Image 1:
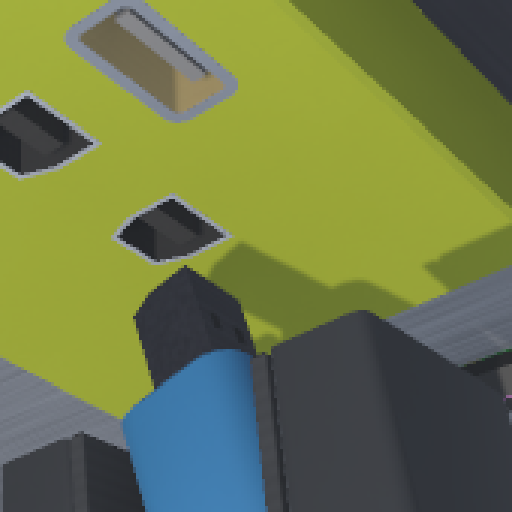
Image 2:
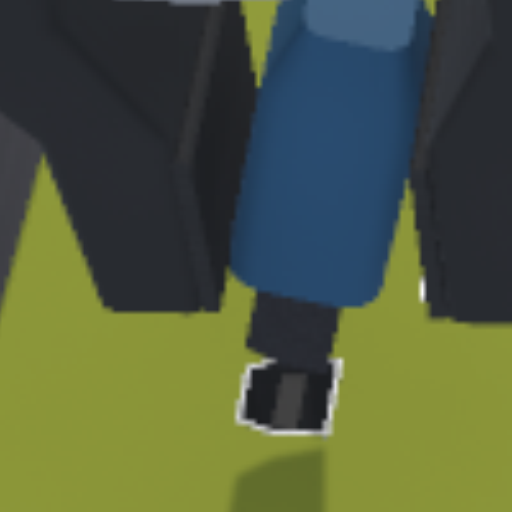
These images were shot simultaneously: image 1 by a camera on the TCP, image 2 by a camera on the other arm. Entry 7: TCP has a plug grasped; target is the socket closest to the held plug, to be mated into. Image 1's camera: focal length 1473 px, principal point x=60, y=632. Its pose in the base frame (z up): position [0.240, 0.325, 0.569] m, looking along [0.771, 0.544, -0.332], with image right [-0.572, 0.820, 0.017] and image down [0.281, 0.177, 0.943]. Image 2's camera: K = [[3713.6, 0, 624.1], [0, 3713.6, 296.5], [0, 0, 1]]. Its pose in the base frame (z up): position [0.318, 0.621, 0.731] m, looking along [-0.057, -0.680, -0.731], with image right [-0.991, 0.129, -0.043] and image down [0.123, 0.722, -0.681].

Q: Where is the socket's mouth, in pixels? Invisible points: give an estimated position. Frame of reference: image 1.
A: x=167, y=233
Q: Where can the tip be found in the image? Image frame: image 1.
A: x=181, y=304
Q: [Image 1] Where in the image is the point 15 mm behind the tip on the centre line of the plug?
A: x=222, y=434
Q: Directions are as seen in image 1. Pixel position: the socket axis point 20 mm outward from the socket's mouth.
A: x=177, y=425
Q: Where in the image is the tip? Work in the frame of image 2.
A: x=291, y=333
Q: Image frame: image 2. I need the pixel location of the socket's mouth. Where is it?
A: x=288, y=395
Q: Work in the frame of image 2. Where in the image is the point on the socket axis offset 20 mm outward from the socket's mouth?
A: x=262, y=237
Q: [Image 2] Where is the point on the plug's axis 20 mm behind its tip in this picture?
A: x=324, y=176
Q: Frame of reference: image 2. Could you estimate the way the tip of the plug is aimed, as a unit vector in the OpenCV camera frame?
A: [-0.20, 0.65, 0.73]
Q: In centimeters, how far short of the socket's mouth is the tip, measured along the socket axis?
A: 0.8 cm
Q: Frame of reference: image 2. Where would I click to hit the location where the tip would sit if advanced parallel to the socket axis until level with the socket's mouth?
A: x=301, y=395
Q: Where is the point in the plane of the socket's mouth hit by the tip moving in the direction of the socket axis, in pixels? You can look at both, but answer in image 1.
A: x=177, y=228
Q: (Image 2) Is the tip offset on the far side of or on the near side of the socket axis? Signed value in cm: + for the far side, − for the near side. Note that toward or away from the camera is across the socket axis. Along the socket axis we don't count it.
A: 0.0
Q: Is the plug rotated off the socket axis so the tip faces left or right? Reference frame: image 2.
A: Left
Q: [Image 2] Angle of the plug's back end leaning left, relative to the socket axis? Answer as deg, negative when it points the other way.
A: -14
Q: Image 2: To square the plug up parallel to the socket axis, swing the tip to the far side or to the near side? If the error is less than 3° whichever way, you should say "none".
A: Near side
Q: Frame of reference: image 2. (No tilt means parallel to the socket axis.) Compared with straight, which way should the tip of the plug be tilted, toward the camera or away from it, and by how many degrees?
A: Toward the camera, 4°
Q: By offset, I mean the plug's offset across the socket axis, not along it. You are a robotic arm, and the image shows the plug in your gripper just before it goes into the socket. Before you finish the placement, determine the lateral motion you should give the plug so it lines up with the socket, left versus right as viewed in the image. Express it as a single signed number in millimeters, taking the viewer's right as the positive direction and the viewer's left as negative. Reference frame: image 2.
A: -1 mm
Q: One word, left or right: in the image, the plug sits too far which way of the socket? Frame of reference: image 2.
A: right
